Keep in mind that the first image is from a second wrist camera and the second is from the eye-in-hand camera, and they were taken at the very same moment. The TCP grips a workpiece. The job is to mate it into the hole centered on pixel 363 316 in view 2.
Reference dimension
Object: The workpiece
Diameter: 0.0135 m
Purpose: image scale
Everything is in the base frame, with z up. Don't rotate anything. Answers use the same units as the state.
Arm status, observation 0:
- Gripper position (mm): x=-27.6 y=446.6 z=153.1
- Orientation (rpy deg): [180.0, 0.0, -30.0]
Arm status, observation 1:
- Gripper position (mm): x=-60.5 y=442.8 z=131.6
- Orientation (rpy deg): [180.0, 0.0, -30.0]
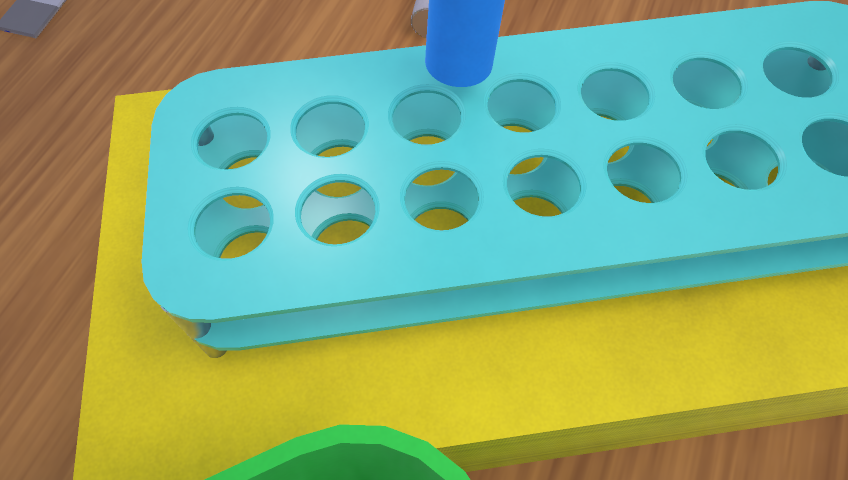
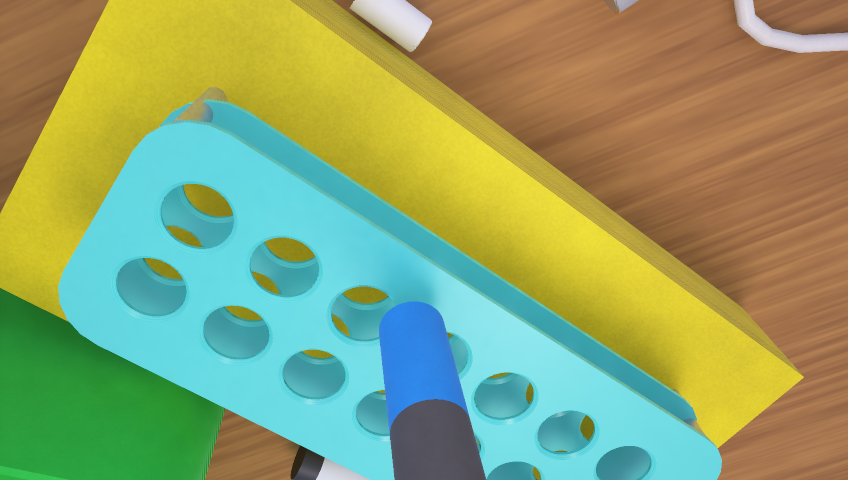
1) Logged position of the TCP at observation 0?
x=-27.6 y=446.6 z=153.1
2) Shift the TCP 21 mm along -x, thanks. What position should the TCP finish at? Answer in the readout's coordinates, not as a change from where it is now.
x=-81.5 y=442.8 z=131.6
